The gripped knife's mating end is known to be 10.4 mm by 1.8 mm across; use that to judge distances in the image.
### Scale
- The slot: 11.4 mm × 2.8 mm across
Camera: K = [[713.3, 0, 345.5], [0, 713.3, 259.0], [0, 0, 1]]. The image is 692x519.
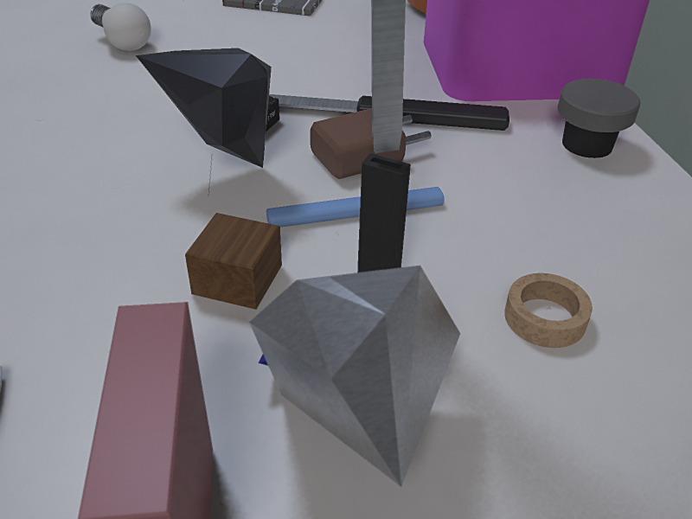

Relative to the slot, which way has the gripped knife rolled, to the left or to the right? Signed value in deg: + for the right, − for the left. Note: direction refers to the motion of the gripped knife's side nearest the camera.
38.4
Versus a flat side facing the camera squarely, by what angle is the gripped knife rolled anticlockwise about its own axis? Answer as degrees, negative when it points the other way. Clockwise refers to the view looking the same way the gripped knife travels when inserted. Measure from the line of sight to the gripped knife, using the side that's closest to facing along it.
15.8
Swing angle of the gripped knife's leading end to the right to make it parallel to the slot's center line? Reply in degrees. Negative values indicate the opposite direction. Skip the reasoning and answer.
-2.7
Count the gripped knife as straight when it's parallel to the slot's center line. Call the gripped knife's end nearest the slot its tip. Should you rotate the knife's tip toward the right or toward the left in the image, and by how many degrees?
Toward the left, 2.7°
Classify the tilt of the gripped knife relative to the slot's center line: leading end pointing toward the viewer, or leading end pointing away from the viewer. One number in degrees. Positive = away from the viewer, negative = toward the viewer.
1.4
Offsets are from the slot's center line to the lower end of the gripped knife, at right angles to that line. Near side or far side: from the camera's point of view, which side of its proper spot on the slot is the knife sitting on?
Far side
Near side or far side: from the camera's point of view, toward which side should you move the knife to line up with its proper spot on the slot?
Near side
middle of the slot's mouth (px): [386, 163]
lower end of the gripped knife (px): [386, 151]
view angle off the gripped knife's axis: 57.1°
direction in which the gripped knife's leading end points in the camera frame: [0.03, 0.75, 0.66]
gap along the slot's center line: 4 mm
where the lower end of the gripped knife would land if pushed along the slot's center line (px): [386, 160]
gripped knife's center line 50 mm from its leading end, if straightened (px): [396, 11]
